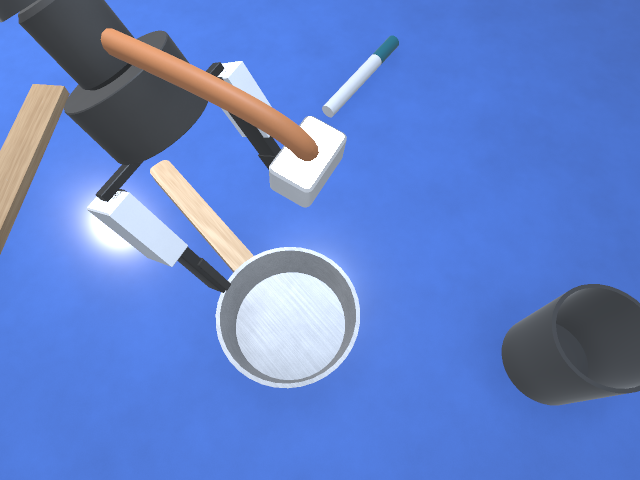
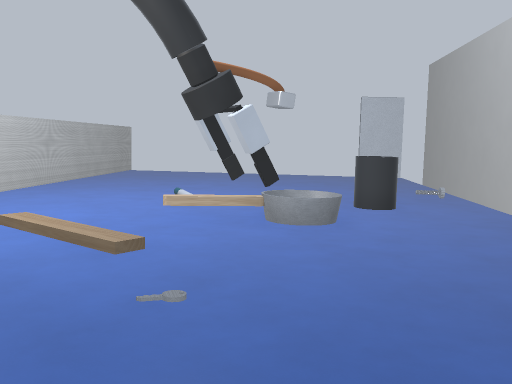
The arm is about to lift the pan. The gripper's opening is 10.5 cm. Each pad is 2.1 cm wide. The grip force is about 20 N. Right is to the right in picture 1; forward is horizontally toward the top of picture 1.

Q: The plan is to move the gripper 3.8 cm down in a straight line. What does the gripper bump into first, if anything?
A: The pan
